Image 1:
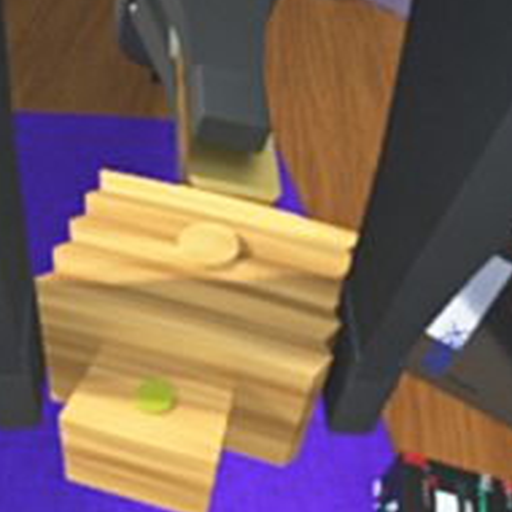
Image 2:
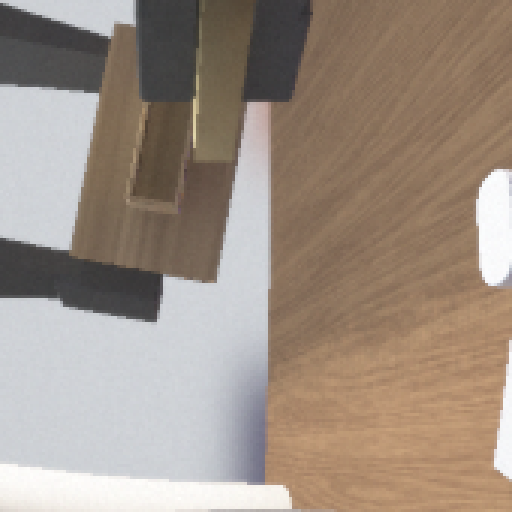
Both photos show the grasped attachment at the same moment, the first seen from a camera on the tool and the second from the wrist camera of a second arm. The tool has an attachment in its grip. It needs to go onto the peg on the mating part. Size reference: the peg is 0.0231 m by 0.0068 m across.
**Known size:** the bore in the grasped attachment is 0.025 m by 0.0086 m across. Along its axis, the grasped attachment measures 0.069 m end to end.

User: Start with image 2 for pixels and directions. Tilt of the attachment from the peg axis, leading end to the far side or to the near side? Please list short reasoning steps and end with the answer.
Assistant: Leading end at (163,138)
50 mm back along its center line: (165,172)
If it were straight, that would be at (164,232)
The difference has a component of 56.0 px to the far side
At about 3.59 px/mm, that's 56.0 / 3.59 = 15.6 mm
Its rear end leans asin(15.6 / 50) = 18° that way, so its leading end points to the near side
Answer: near side
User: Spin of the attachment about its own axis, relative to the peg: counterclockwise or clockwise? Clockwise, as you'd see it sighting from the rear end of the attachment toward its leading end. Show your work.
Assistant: Across its leading end, its midline runs from (137,133) to (190,143)
Matched to the peg, that would run from (136,138) to (191,138)
So it's rolled about 11° counterclockwise
Answer: counterclockwise
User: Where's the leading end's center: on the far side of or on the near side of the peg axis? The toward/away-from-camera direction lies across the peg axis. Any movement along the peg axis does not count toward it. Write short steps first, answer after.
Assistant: Image 2: leading end at (163,138), peg at (210,108)
Image 1: leading end at (236,217), peg at (231,198)
Let g be the gap along the axis, d the offset away from image 2's camera, and s the offset to the right in image 2
s ≈ -8.7 mm
In image 2 it looks 6.8 mm out along the axis: 0.5 g - 0.86 d - 0.05 s = 6.8
In image 1 it looks 0.7 mm across the axis (right is positive): -0.95 d - 0.3 s = 0.7
Solving: g = 16.2 mm, d = 2.0 mm
Answer: far side
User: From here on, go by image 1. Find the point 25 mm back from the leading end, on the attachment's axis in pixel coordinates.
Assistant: (206,294)
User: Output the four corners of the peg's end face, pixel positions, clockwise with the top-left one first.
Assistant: (193,186), (272,201), (268,211), (190,196)
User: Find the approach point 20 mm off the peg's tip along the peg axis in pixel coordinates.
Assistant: (237,258)
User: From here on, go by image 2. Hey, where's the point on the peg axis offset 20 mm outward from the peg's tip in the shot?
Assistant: (206,158)
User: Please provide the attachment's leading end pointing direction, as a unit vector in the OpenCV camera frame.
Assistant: [0.01, -0.07, -1.00]
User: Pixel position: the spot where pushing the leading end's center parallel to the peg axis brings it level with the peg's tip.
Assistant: (163,97)
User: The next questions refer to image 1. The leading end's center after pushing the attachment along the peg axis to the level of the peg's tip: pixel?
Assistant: (232,171)
